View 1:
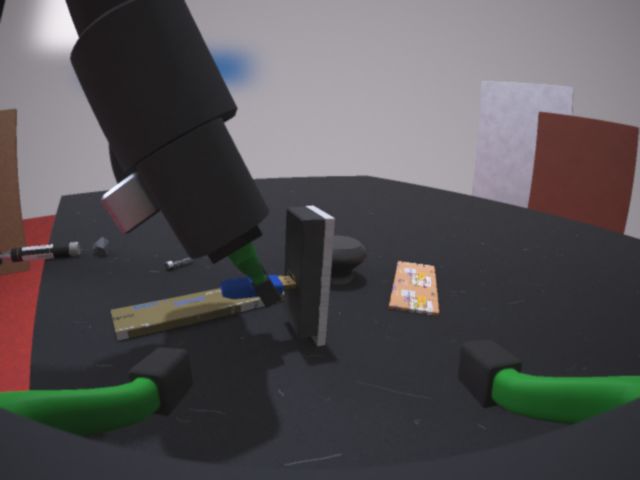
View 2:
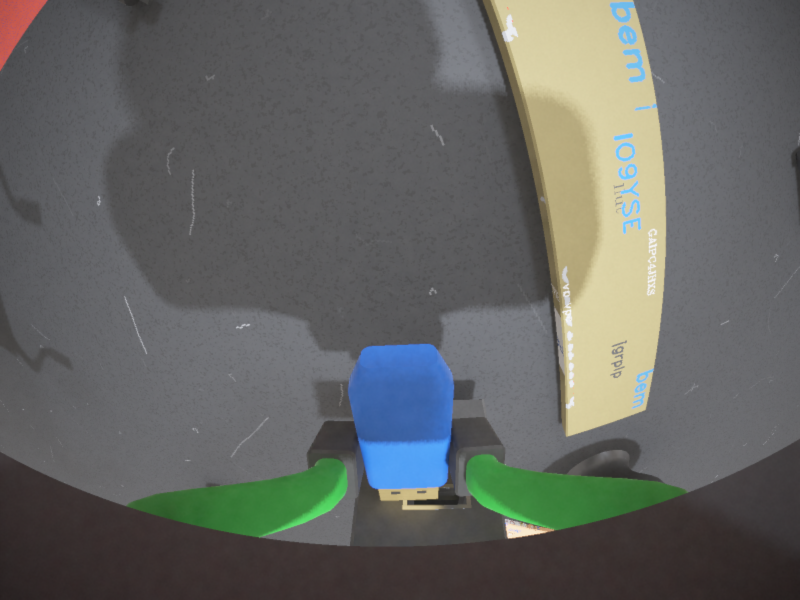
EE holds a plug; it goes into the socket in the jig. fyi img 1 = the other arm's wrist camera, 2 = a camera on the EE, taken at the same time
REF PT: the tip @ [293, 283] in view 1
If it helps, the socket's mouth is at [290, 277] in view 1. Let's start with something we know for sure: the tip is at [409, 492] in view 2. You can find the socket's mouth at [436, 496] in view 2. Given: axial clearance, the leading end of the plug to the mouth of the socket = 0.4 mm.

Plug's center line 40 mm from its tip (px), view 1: [230, 288]
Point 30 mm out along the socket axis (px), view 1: [245, 280]
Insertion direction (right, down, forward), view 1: [0.93, -0.05, 0.35]
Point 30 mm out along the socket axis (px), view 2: [444, 423]
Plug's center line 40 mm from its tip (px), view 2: [400, 381]
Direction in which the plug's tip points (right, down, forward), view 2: [0.05, 0.85, 0.52]
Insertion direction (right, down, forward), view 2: [0.02, 0.85, 0.52]
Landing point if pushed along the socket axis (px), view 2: [409, 493]
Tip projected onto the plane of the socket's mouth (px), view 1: [293, 283]

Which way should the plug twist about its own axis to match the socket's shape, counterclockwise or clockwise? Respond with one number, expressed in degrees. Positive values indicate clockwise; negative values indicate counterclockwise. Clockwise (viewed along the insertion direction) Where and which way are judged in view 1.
2

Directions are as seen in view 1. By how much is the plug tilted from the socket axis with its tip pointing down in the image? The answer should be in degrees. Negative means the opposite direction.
-1

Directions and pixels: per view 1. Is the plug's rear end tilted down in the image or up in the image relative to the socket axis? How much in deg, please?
Down, 1°

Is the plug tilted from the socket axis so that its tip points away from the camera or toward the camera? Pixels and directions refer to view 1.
Away

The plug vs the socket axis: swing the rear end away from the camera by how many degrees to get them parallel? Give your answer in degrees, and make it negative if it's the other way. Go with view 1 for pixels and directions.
2

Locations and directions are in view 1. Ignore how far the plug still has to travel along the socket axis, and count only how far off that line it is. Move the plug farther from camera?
Yes

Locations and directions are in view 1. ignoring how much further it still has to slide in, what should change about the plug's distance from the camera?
make it farther

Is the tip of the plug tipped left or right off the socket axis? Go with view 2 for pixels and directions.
Right

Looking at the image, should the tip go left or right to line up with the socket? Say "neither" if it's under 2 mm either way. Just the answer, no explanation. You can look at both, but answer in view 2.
Right
